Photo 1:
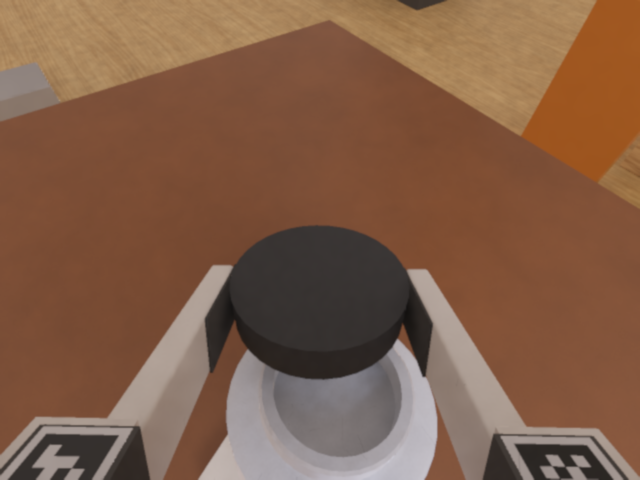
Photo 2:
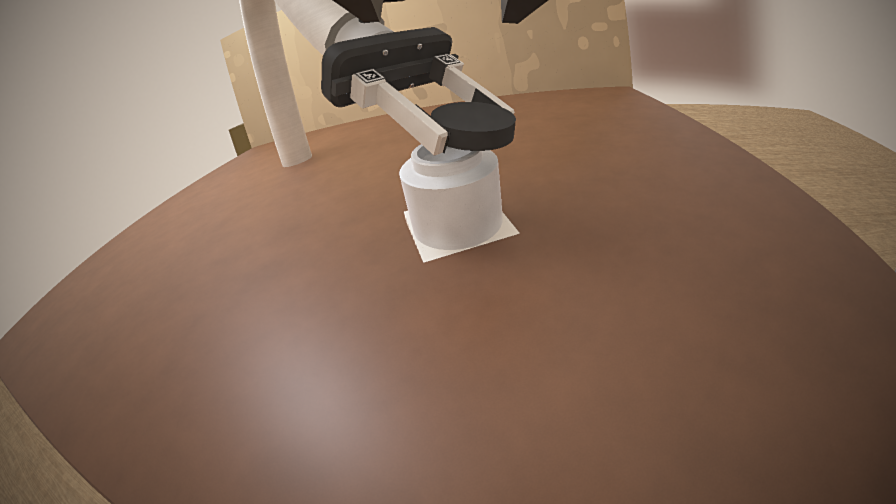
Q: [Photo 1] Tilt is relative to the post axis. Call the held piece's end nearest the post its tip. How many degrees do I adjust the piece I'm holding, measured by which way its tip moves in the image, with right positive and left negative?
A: -6°

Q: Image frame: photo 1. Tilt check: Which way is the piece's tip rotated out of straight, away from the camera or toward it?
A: The tip is rotated 7° toward the camera.

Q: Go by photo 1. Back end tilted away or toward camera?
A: away

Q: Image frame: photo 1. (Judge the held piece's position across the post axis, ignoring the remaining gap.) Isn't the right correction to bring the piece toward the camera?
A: Yes

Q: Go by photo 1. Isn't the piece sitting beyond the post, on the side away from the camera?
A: Yes

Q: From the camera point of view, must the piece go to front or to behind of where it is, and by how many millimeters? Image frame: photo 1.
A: To front, 20.3 mm

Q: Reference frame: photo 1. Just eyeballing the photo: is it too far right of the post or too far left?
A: It's too far left.

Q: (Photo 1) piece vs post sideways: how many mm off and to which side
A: 12.5 mm, left

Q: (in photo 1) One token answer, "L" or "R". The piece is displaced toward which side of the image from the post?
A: L
